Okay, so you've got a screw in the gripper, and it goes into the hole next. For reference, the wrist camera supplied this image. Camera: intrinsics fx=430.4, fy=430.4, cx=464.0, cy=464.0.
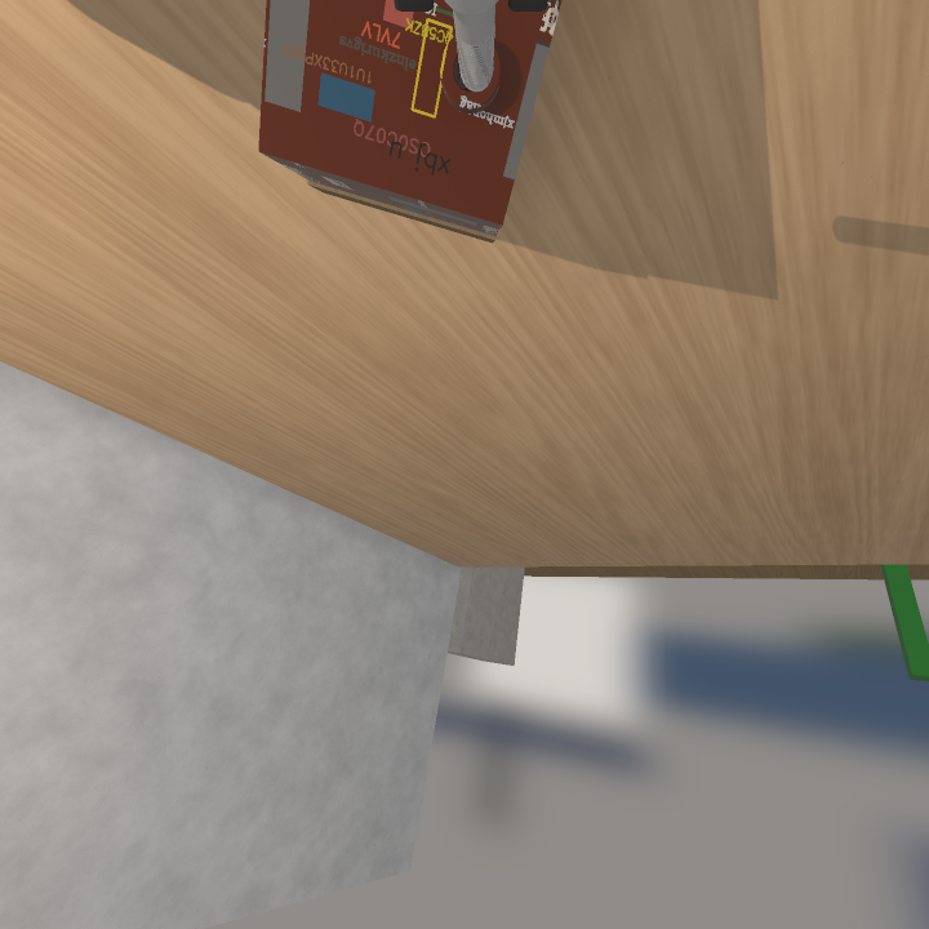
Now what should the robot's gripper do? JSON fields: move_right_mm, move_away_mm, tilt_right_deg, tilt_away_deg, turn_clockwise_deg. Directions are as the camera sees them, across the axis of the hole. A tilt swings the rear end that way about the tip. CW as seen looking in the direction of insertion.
{"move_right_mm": -1.6, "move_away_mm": 8.8, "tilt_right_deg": 2, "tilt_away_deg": 0, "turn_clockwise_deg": 0}
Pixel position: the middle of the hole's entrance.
(470, 70)
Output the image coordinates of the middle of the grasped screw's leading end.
(476, 71)
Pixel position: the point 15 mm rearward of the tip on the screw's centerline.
(475, 42)
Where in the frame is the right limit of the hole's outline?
(486, 71)
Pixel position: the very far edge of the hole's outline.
(471, 49)
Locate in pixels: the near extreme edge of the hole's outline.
(469, 90)
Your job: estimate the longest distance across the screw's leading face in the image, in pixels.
41
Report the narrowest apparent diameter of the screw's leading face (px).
32
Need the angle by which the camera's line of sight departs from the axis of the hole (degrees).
18
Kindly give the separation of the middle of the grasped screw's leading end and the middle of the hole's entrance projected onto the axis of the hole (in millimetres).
26
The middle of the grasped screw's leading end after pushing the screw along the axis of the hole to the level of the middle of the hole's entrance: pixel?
(474, 108)
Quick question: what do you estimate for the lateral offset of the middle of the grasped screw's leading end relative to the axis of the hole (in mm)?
9
